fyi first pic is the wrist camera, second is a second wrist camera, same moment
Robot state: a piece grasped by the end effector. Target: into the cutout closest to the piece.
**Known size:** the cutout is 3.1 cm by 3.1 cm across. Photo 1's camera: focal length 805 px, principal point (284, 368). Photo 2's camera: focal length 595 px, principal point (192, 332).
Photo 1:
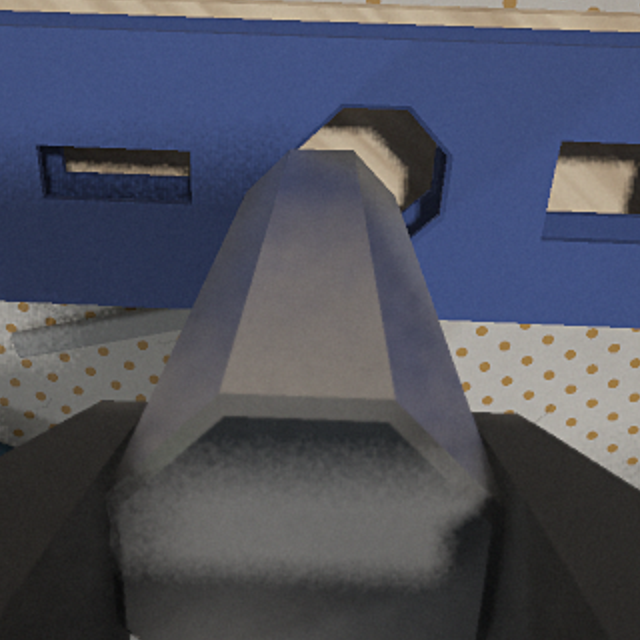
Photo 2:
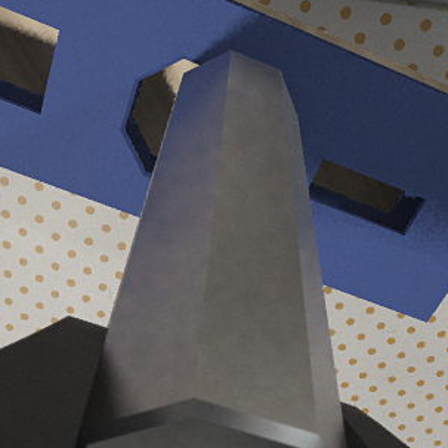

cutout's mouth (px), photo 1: (369, 185)
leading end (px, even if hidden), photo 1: (319, 223)
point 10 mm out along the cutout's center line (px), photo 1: (372, 202)
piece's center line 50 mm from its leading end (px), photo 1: (315, 300)
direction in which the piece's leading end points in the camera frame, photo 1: [0.05, -0.40, 0.91]
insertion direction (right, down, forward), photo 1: [0.04, -0.53, 0.85]
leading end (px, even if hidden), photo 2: (232, 117)
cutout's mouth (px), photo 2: (186, 127)
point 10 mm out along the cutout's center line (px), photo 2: (184, 137)
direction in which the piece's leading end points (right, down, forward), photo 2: [0.08, -0.64, 0.76]
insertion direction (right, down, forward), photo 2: [0.04, -0.53, 0.85]
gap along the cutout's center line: 3 mm
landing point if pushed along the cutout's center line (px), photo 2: (232, 114)
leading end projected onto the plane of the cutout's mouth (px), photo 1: (319, 217)
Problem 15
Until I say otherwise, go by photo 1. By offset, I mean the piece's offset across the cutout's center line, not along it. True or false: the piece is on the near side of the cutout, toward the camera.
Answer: False
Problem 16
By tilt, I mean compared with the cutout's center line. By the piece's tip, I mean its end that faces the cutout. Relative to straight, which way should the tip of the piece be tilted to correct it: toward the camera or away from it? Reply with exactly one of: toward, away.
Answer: toward
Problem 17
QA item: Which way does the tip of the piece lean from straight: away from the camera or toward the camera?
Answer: The tip leans 8° away from the camera.
